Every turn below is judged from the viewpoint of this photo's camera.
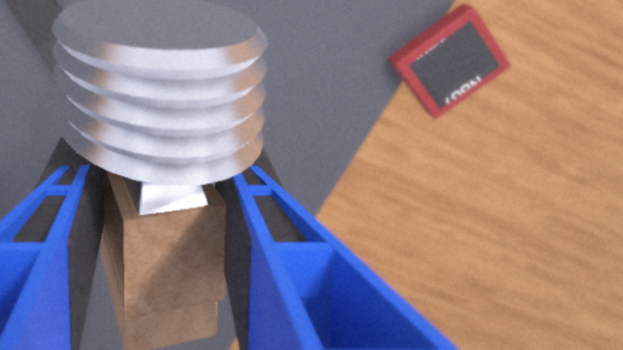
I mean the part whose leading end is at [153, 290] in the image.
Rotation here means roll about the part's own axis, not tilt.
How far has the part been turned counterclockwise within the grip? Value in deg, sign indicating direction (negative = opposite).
15
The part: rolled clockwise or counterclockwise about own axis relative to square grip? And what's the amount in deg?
counterclockwise, 15°
